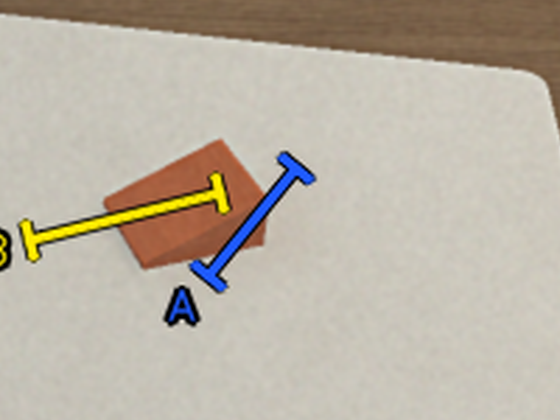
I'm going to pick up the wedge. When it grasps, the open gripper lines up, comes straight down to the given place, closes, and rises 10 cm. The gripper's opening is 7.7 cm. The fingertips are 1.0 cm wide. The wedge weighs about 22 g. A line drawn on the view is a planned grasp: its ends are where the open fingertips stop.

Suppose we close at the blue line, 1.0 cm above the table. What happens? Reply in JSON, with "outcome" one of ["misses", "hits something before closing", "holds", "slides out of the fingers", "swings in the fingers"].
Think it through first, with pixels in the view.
Open fingertips: (208, 276) and (296, 168)
Way in: clear.
The fingers overlap it by 1.1 cm from their tips.
They meet a corner or a slope.
That's too steep for friction to hold.
Answer: {"outcome": "slides out of the fingers"}
